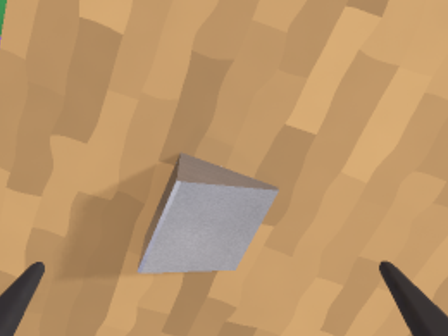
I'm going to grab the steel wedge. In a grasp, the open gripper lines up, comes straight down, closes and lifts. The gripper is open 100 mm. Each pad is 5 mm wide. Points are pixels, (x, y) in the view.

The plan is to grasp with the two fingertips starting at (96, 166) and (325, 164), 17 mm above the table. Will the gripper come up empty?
Yes.
